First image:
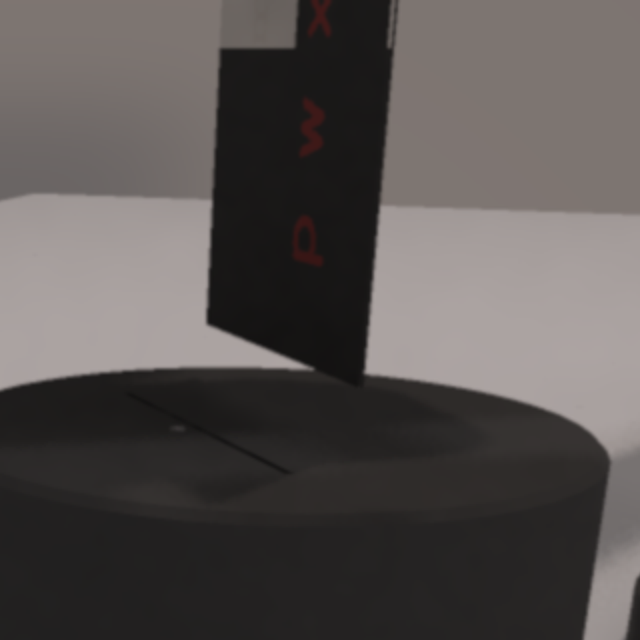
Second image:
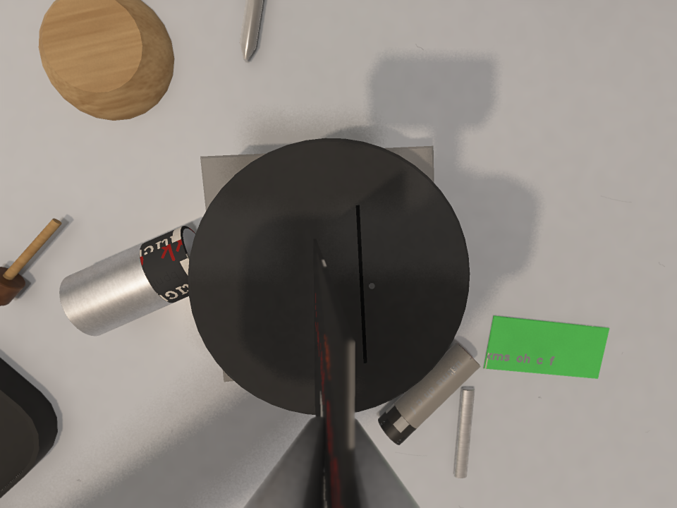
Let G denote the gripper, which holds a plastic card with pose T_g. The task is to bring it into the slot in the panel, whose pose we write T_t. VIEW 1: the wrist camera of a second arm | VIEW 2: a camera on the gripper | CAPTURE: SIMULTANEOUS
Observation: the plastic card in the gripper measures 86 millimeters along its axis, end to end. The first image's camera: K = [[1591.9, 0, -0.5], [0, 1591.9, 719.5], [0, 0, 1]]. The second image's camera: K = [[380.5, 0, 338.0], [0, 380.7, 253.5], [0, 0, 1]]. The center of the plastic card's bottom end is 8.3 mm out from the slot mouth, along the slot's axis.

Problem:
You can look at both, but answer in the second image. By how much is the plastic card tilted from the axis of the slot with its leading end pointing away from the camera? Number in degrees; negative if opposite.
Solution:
0
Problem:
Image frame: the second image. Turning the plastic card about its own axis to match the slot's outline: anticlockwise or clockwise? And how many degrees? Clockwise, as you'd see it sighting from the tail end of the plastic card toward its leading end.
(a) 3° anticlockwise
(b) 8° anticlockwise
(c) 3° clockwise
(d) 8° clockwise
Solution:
a
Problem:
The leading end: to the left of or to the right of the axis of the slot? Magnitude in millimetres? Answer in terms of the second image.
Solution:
left, 18.2 mm
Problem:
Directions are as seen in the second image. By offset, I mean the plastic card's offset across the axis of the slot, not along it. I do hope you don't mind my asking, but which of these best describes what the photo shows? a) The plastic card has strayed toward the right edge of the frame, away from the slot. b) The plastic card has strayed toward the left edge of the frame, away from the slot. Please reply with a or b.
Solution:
b
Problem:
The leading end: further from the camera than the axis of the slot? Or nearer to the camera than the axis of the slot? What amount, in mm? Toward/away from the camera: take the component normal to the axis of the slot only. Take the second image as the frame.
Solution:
further, 4.2 mm
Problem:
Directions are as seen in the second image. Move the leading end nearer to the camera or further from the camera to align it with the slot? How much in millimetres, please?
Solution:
nearer, 4.2 mm
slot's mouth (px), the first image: x=199, y=429
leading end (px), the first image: x=276, y=353
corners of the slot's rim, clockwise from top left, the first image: x=125, y=394, x=132, y=393, x=290, y=471, x=281, y=472
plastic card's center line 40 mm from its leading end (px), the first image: x=296, y=62
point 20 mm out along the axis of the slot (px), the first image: x=206, y=285
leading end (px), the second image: x=315, y=324
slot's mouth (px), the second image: x=361, y=286
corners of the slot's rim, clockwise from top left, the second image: x=355, y=208, x=359, y=208, x=367, y=360, x=363, y=360
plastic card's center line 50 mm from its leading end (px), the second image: x=325, y=411
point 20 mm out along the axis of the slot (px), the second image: x=372, y=302
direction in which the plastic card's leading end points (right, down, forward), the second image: [-0.09, -0.14, 0.99]
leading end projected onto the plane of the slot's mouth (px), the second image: x=314, y=316
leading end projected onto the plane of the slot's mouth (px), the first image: x=273, y=408
